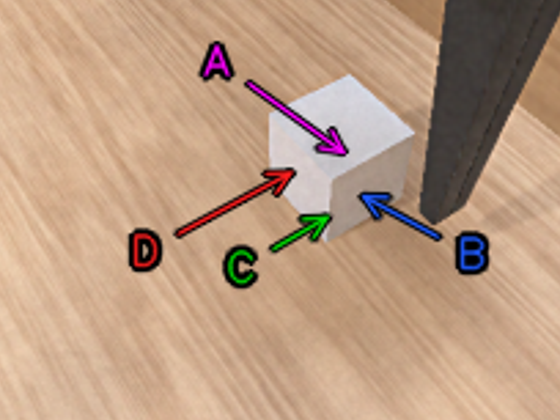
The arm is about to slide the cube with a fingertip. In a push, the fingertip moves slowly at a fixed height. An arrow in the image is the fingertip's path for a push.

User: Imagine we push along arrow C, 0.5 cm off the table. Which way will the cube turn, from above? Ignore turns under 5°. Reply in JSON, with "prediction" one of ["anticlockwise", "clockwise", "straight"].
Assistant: {"prediction": "anticlockwise"}
